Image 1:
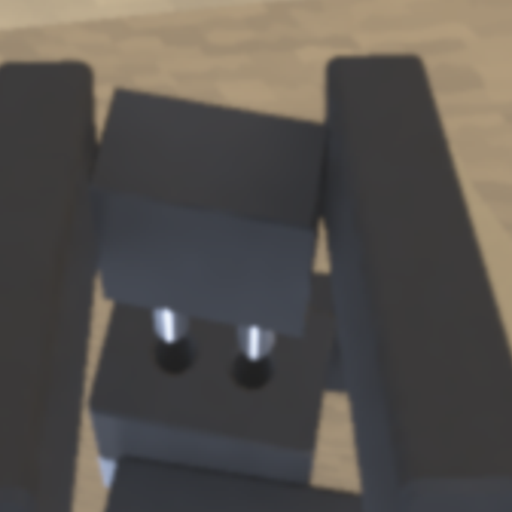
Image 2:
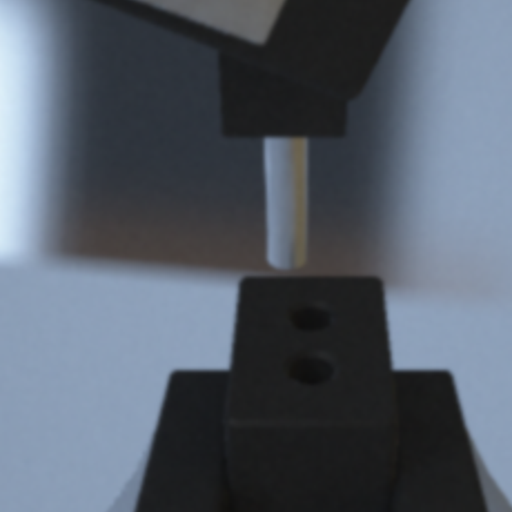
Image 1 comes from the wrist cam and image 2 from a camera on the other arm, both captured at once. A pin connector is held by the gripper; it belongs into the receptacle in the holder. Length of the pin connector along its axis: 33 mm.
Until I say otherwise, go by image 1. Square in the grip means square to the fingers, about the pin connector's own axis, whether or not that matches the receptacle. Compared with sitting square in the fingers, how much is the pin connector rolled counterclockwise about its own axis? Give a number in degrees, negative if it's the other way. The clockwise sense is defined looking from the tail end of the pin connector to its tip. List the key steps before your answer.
Across its tip, its midline runs from (156,320) to (272,343)
Square in the fingers, that would run from (154,333) to (273,330)
So it's rolled about 13° clockwise
=> -13

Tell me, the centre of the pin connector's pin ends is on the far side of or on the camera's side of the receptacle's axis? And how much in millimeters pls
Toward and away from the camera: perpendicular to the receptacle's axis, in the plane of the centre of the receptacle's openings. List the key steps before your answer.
Image 1: tip at (214,331), receptacle at (213,359)
Image 2: tip at (288,234), receptacle at (311,340)
Let g be the gap along the axis, d the offset away from image 1's camera, and s the offset to the right in image 1
s ≈ 0.1 mm
In image 1 it looks 2.4 mm out along the axis: 0.36 g + 0.93 d = 2.4
In image 2 it looks 9.1 mm out along the axis: 0.8 g + 0.13 d - 0.59 s = 9.1
Solving: g = 11.8 mm, d = -2.0 mm
=> Camera's side, 2.0 mm

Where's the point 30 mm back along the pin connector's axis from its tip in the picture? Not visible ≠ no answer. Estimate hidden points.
(210,172)

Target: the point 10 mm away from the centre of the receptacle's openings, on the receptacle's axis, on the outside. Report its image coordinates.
(212,318)

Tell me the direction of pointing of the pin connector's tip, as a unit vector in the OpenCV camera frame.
[0.01, 0.64, 0.77]

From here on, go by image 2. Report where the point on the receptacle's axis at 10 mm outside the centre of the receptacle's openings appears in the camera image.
(311,249)

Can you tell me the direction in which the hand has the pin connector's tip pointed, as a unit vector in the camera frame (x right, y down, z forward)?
[0.00, 0.84, 0.54]

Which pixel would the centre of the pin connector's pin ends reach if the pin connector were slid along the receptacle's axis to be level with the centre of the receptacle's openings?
(290,343)

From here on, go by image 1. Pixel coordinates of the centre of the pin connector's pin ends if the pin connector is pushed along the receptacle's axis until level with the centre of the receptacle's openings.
(215,379)
